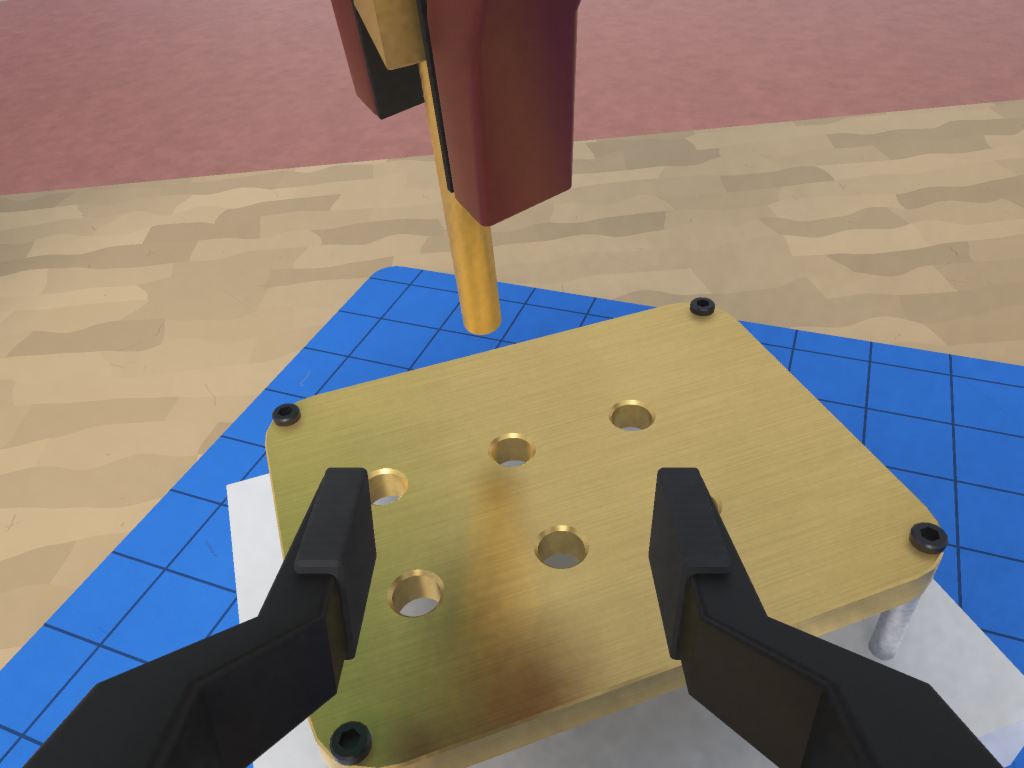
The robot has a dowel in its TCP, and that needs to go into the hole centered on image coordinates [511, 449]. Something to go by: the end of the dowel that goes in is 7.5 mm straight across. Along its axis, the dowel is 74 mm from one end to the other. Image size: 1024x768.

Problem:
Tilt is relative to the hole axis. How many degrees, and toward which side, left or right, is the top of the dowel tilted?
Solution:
2 degrees, left
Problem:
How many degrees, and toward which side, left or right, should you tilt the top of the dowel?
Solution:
2 degrees, right
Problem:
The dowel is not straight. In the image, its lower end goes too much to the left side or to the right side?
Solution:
right
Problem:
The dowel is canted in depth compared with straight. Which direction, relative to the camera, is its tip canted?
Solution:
Away from the camera
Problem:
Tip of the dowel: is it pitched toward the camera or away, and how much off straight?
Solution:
Away, 12°
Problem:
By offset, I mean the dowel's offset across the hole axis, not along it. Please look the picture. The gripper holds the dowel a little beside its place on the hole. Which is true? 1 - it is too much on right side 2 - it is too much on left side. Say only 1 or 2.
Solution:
2
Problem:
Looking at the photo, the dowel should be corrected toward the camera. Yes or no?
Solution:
Yes
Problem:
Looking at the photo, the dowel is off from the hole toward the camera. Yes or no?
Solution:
No
